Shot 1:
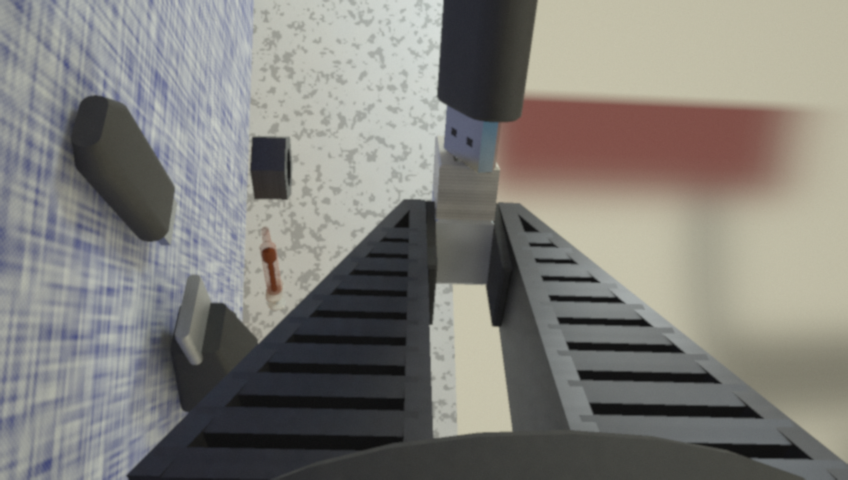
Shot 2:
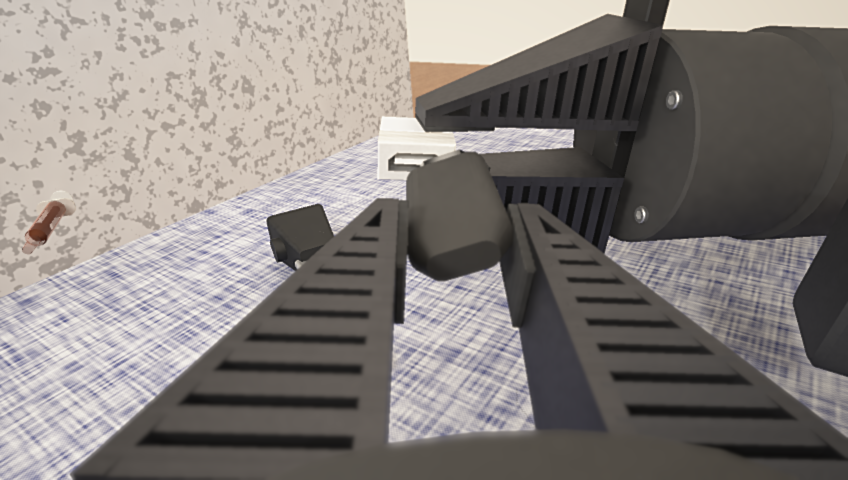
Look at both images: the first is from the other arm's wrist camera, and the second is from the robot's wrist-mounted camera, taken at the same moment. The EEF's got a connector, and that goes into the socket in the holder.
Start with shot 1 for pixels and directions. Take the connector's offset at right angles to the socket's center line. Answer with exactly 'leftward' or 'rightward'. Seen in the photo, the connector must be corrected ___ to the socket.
leftward

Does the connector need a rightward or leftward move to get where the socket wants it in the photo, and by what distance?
Leftward, 1.2 mm

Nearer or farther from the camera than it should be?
nearer

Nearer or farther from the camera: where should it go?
farther
